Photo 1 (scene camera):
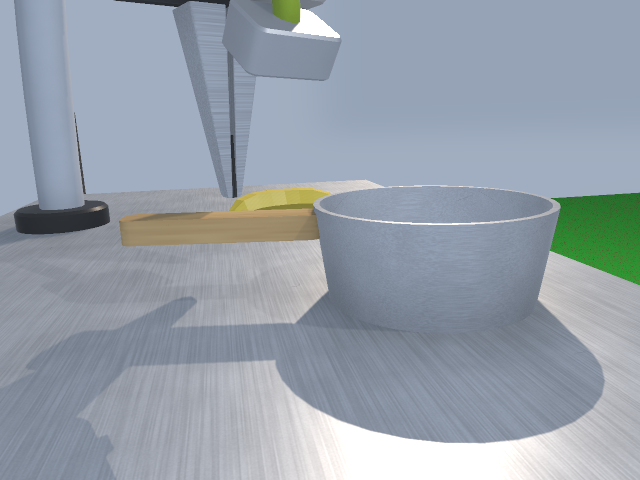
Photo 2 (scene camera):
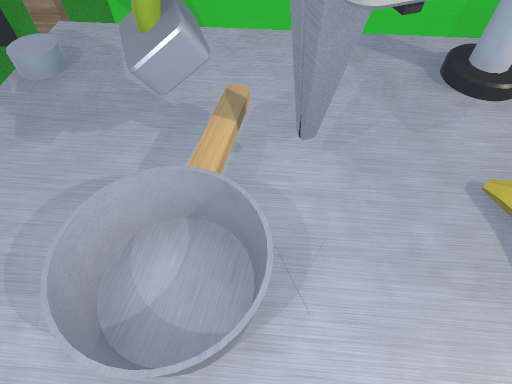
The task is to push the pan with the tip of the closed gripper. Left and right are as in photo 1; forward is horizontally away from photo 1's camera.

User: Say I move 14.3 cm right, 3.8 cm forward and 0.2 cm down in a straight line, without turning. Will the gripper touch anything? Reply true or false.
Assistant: false
